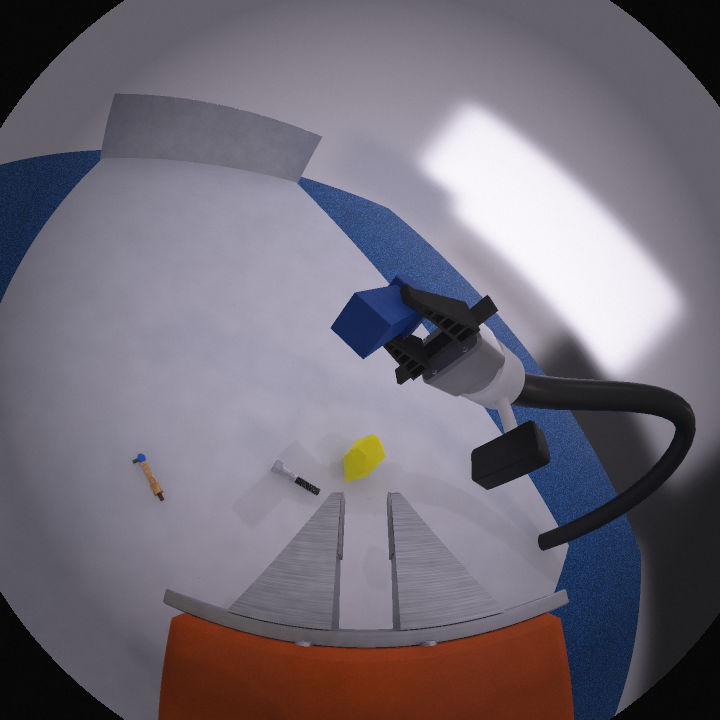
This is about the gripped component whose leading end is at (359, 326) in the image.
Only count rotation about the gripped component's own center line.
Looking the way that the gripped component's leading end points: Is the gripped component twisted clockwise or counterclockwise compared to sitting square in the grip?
Clockwise
